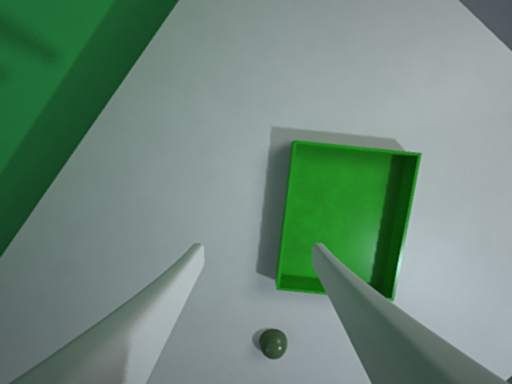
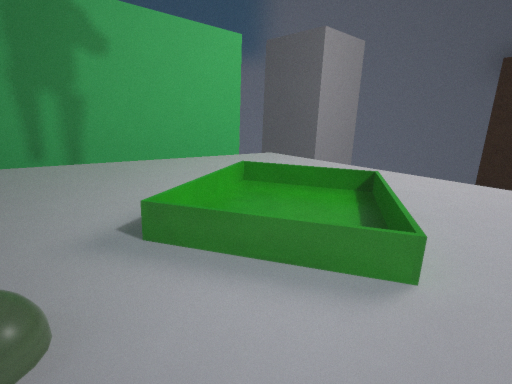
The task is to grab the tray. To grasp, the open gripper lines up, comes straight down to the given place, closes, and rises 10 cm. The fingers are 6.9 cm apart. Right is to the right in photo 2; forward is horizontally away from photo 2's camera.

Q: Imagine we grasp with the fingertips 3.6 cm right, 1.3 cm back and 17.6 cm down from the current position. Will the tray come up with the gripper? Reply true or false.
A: true
